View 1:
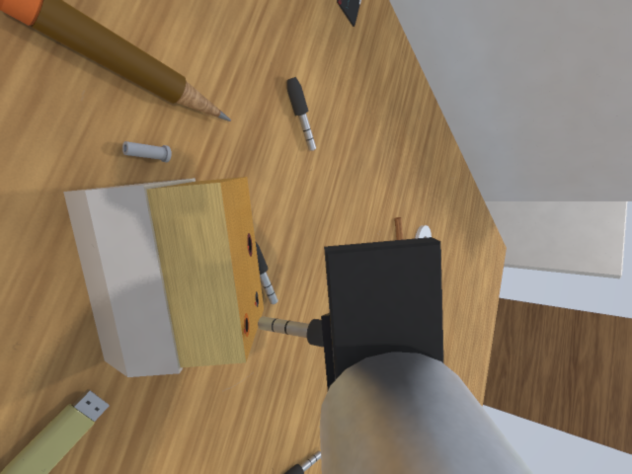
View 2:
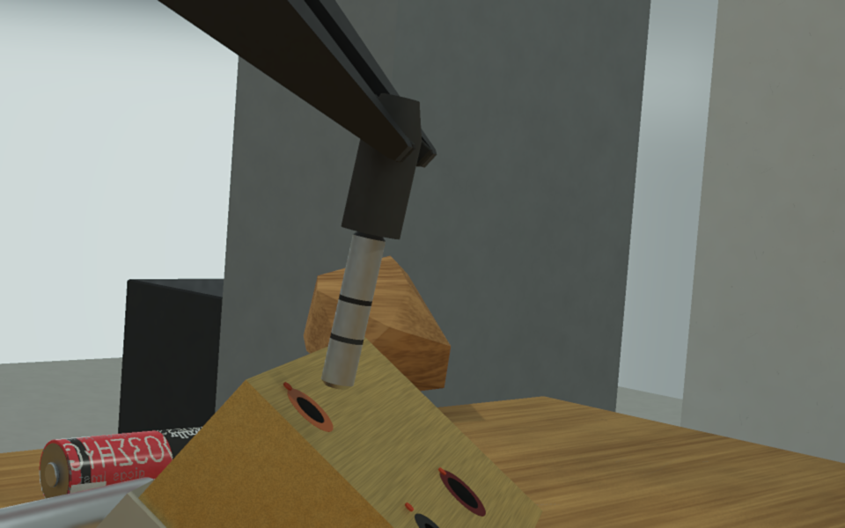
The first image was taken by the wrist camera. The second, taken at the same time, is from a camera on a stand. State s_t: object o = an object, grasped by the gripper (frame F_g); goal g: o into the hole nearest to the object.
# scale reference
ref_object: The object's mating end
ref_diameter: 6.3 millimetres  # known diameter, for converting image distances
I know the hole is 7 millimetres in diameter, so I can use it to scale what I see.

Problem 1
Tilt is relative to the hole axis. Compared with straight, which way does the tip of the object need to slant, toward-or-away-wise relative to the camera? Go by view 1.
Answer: Toward the camera
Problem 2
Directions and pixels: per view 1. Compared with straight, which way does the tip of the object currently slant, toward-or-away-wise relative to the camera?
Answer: Away from the camera
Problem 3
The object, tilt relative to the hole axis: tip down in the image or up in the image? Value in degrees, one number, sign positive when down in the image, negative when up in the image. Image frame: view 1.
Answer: -11
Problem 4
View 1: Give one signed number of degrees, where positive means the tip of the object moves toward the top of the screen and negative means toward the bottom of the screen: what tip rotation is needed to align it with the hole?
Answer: -11
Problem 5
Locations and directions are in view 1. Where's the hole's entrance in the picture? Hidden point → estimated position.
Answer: (246, 324)
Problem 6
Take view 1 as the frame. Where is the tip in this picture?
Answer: (260, 322)
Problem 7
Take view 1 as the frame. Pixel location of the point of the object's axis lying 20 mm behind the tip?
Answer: (294, 328)
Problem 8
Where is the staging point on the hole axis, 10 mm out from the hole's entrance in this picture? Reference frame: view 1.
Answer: (267, 323)
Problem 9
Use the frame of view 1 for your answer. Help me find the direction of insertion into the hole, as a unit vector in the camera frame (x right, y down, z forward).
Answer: [-1.00, 0.09, 0.03]
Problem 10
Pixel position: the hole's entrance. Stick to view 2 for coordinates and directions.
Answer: (310, 410)
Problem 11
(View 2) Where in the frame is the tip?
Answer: (336, 386)
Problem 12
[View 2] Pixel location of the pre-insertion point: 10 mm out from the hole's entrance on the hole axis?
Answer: (344, 373)
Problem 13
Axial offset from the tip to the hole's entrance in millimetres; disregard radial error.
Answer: 6.8 mm
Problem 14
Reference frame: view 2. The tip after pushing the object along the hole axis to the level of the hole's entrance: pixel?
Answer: (312, 411)
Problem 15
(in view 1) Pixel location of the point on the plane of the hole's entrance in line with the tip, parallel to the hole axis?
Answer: (246, 323)
